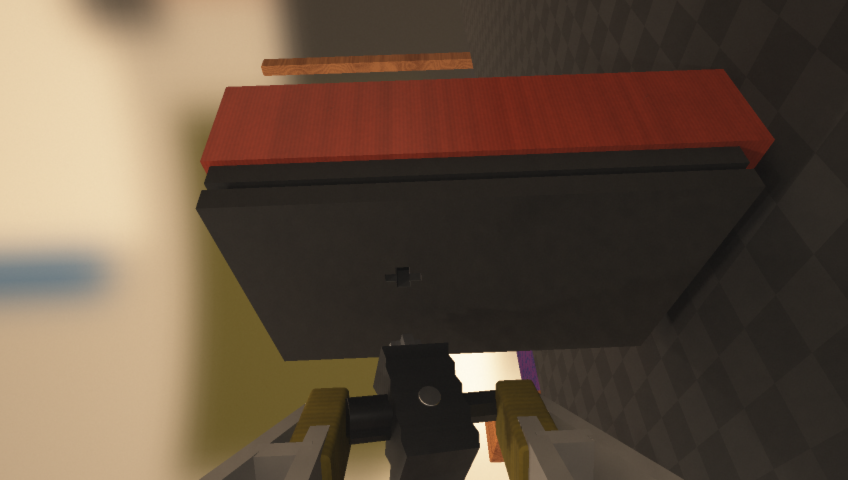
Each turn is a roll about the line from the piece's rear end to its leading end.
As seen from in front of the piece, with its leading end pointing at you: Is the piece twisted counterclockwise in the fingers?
Yes
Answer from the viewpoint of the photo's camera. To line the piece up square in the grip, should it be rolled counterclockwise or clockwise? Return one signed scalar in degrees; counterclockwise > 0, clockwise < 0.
12
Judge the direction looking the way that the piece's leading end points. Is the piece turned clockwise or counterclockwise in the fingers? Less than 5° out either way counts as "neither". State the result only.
Clockwise
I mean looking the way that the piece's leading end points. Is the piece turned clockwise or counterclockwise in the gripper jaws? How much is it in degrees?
Clockwise, 12°
